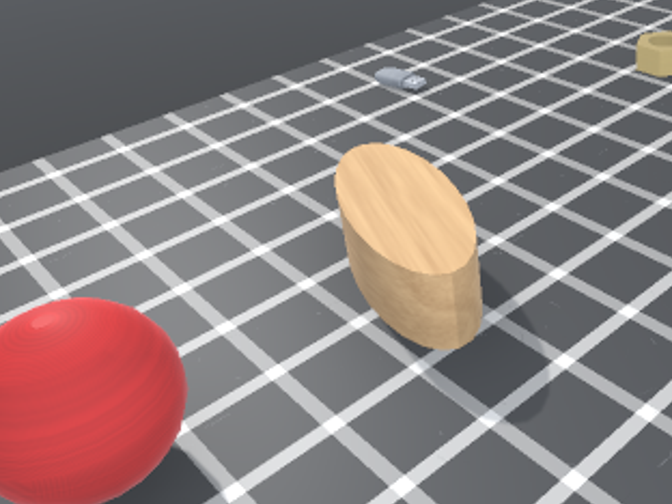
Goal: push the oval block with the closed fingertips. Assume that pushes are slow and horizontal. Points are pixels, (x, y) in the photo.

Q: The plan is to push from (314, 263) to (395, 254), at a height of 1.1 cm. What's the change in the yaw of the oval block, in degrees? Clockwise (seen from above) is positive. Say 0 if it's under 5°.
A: 0
